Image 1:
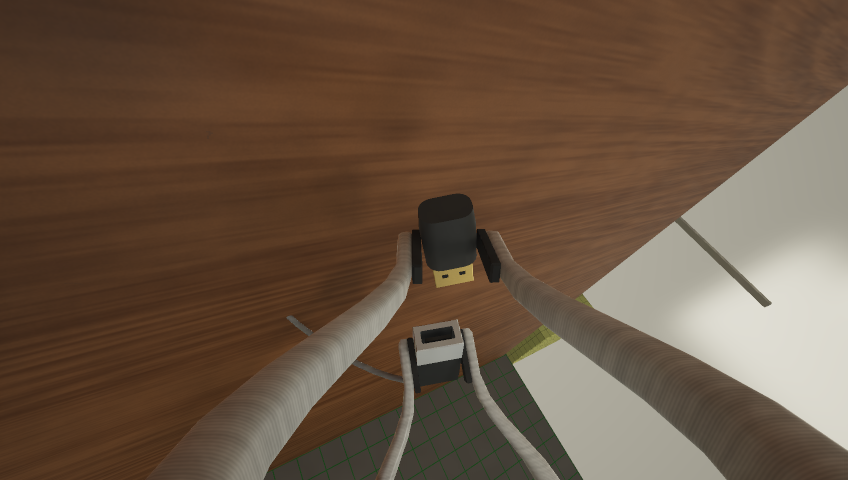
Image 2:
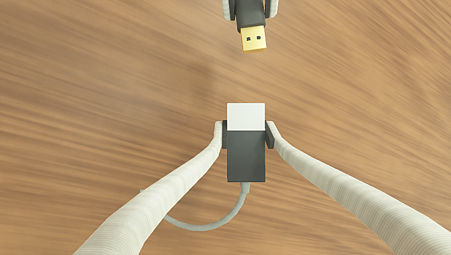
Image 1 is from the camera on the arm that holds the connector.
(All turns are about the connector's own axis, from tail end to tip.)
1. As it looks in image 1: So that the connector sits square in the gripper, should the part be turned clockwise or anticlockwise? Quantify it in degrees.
clockwise, 7°

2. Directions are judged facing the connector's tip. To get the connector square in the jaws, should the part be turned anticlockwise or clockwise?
anticlockwise

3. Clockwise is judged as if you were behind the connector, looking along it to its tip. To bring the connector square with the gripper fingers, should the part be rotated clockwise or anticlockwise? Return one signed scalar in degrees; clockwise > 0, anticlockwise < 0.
7
